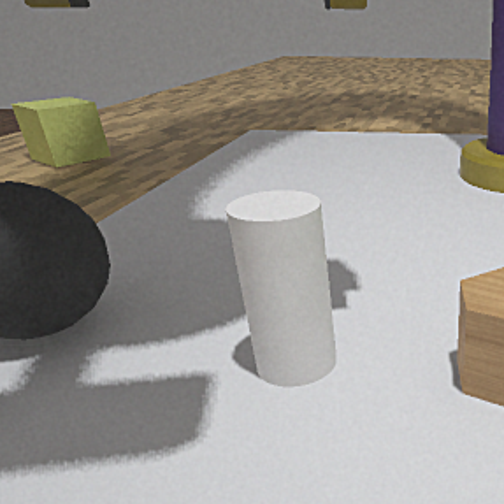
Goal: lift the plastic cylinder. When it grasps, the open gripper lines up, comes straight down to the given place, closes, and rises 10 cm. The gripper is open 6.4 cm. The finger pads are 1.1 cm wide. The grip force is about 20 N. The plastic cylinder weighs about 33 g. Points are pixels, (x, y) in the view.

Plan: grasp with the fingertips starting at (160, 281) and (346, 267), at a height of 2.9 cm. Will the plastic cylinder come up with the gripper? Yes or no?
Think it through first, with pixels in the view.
Way in: clear.
The fingers overlap it by 3.1 cm from their tips.
They only catch its edge, so the first finger pushes it aside.
Answer: No
